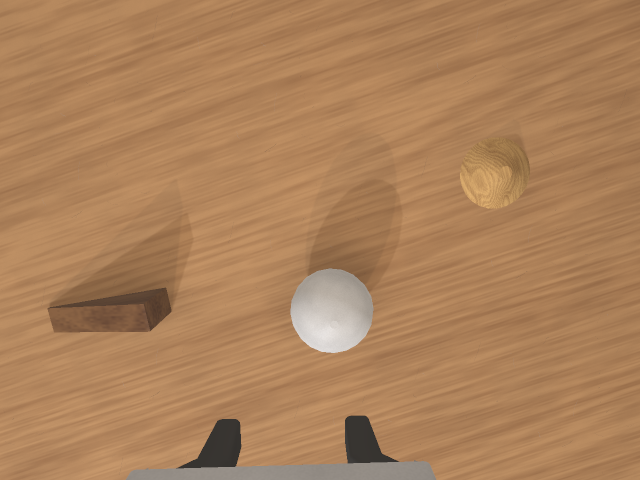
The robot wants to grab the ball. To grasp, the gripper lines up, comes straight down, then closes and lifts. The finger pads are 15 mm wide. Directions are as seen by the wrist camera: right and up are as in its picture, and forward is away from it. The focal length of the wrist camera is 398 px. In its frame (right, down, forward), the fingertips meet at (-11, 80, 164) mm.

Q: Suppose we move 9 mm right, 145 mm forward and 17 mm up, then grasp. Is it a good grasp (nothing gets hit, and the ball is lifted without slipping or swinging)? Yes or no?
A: No

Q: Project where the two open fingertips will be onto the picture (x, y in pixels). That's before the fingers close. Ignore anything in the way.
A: (289, 321) and (344, 320)

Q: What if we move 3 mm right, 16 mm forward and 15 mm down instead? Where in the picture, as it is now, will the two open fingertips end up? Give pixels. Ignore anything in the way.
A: (255, 451) and (350, 448)

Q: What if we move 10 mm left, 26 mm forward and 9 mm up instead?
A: (229, 389) and (320, 387)

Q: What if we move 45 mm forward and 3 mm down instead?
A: (257, 398) and (339, 396)

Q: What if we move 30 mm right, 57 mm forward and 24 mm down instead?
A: (315, 427) and (392, 424)

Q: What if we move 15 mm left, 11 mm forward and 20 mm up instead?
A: (212, 378) and (310, 375)

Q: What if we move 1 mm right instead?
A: (243, 435) and (347, 432)

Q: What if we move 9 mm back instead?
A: (235, 447) and (346, 444)
